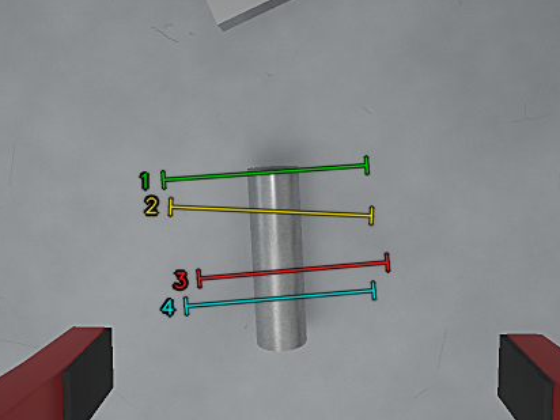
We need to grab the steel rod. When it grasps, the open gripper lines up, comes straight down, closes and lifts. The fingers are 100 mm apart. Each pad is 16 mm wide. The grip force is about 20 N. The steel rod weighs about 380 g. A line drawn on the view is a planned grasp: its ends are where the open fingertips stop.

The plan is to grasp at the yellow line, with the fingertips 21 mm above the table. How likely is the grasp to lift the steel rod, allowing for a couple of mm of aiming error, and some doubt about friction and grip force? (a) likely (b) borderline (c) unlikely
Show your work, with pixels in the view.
Open fingertips: (170, 206) and (371, 215)
Way in: clear.
The fingers overlap it by 5 mm from their tips.
They meet a corner or a slope.
That's too steep for friction to hold.
Answer: c
